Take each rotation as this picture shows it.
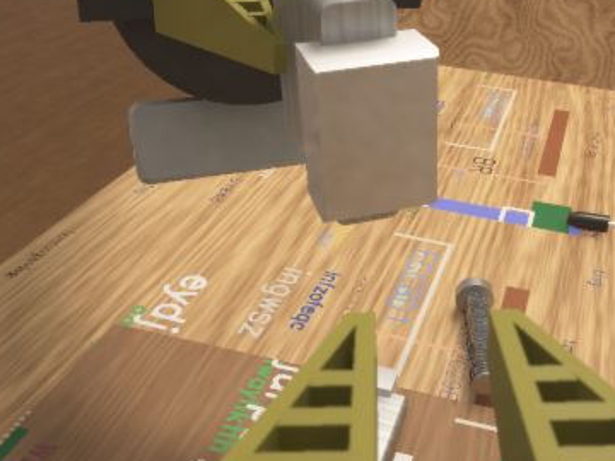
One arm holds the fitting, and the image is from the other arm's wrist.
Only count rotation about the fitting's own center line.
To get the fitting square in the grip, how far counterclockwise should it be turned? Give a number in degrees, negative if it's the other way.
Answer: -5

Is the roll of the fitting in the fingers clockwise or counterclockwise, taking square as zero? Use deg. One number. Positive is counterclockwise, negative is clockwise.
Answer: 5
